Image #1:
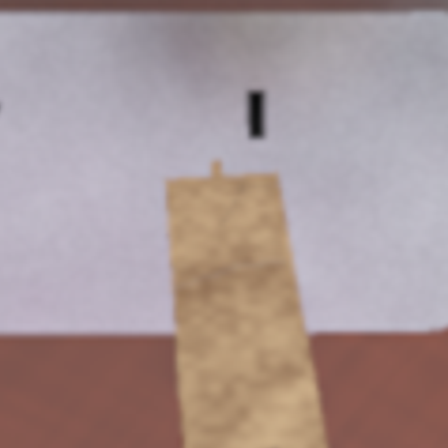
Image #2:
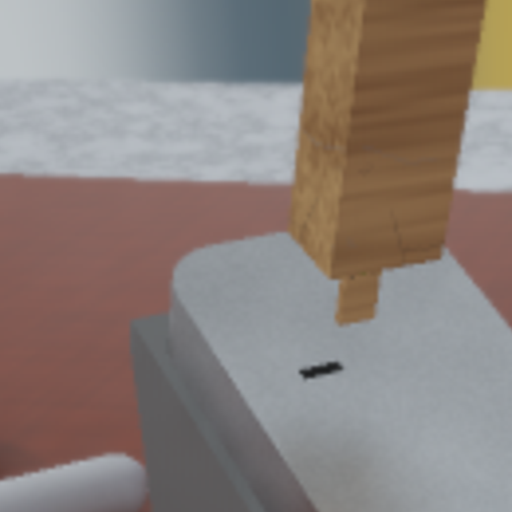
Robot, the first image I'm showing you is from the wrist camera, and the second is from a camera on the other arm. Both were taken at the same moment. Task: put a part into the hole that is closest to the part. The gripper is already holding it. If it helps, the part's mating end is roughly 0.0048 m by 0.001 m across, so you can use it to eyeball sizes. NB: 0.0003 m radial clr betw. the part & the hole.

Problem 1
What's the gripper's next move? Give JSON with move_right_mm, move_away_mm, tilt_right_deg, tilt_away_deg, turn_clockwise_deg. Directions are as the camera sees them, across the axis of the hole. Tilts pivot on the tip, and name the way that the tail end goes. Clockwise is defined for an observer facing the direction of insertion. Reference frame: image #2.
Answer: {"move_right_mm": -2.9, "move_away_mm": 2.6, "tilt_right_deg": 1, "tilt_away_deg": -5, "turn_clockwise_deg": 0}
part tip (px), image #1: [216, 181]
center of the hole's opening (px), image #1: [256, 115]
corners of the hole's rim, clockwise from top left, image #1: [248, 91], [264, 91], [264, 138], [248, 138]
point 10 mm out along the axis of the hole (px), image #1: [256, 167]
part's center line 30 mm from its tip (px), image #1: [241, 383]
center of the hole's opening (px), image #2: [321, 370]
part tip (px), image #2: [354, 320]
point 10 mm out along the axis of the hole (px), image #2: [331, 307]
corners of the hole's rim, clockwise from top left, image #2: [299, 370], [338, 361], [343, 369], [304, 379]
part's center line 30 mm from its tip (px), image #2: [387, 85]
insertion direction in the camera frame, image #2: [-0.22, 0.68, 0.70]
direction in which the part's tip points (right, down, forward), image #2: [-0.19, 0.74, 0.64]
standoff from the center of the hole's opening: 10.8 mm
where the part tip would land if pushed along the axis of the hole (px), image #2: [343, 388]
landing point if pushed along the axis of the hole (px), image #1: [219, 124]
